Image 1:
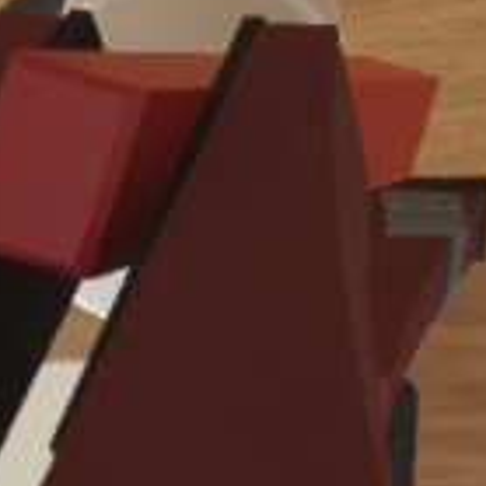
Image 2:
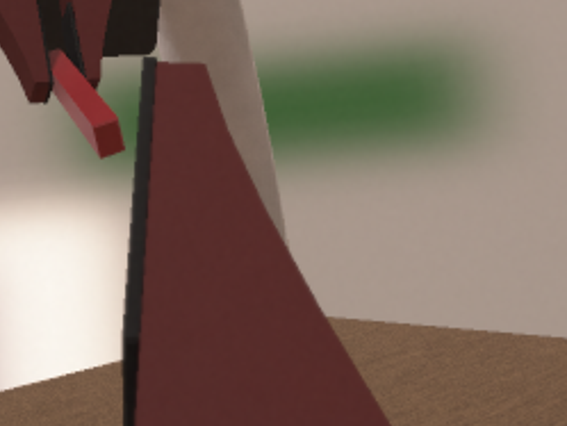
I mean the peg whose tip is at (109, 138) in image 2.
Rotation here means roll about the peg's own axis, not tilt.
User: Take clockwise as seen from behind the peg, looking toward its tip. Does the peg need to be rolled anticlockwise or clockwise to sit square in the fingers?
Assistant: anticlockwise
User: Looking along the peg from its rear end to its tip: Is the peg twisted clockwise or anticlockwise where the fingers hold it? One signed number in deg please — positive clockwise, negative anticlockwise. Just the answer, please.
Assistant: 15
